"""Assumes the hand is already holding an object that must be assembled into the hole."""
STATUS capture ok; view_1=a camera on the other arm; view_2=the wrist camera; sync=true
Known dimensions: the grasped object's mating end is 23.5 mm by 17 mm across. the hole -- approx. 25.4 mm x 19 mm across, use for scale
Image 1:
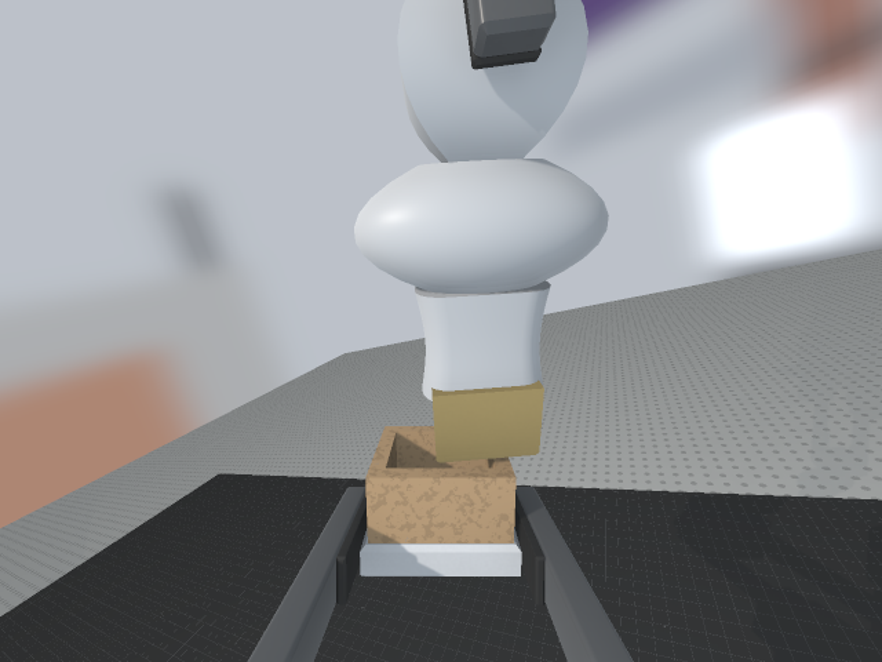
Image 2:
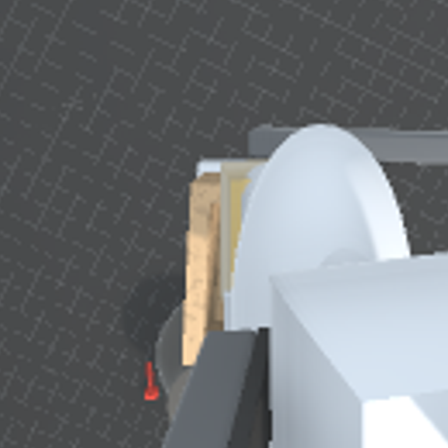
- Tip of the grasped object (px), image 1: (481, 435)
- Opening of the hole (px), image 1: (440, 448)
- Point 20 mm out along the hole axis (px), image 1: (440, 372)
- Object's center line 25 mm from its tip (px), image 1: (481, 344)
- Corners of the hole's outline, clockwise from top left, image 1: (396, 431), (485, 431), (496, 468), (385, 468)
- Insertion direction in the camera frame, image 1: [0.00, 0.99, 0.15]
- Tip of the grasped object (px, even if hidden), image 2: (265, 222)
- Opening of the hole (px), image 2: (257, 274)
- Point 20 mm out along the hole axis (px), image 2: (245, 304)
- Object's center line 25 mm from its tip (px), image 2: (289, 260)
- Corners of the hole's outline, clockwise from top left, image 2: (209, 204), (309, 205), (304, 345), (203, 344)
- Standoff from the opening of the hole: 4.2 mm
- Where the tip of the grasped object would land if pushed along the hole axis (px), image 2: (267, 218)
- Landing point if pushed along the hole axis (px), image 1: (481, 451)
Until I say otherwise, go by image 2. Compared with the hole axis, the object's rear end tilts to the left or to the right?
Right
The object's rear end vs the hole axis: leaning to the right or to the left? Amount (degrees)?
13° right
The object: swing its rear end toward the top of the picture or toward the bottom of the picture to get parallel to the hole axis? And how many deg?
3° up
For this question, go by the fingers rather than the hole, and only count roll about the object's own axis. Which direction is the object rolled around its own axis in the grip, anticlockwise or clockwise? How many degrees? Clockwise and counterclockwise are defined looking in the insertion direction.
0°
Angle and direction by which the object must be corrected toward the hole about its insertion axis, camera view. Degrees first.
3° clockwise
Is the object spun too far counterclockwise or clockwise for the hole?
Counterclockwise
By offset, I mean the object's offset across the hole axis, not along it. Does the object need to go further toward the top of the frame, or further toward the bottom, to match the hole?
Further toward the bottom
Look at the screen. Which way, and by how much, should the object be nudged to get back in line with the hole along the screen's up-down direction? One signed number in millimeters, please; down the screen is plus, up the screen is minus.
+10.2 mm
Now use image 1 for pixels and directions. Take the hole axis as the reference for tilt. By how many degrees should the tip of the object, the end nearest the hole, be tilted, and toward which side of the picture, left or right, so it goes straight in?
2° to the left
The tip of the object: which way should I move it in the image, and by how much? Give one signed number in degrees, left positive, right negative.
2°
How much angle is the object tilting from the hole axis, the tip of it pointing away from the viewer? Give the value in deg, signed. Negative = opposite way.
14
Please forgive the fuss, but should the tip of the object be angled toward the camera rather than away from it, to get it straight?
Yes
